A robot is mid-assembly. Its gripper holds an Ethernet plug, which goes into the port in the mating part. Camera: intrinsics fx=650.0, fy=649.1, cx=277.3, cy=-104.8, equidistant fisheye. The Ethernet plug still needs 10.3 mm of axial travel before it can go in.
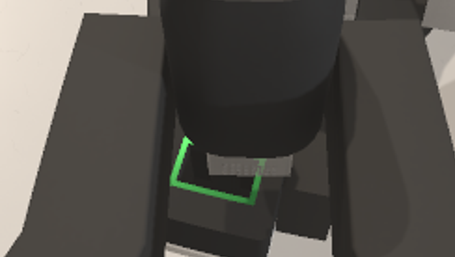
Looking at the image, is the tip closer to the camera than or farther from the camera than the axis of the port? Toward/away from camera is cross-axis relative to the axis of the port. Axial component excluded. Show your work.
Tip at [249, 156], port at [218, 170]
Gap along the axis ≈ 10.3 mm
Pushed straight in, it lands at [249, 181]
Its miss has a component of 11.8 px closer to the camera
Scale that way ≈ 5.59 px/mm
Offset = 11.8 / 5.59 = 2.1 mm
Final answer: Closer
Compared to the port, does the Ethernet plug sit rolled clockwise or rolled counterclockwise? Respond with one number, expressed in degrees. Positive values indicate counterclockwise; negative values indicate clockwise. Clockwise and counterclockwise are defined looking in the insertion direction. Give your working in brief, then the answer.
Across its tip, its midline runs from [210, 155] to [289, 156]
Matched to the port, that would run from [211, 147] to [288, 164]
So it's rolled about 13° counterclockwise
Final answer: +13
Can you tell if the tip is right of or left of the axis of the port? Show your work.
Tip at [249, 156], port at [218, 170]
Gap along the axis ≈ 10.3 mm
Pushed straight in, it lands at [249, 181]
Its miss has a component of 31.0 px right
Scale that way ≈ 6.23 px/mm
Offset = 31.0 / 6.23 = 5.0 mm
Final answer: Right
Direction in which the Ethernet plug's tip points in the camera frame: [-0.04, 0.73, 0.68]
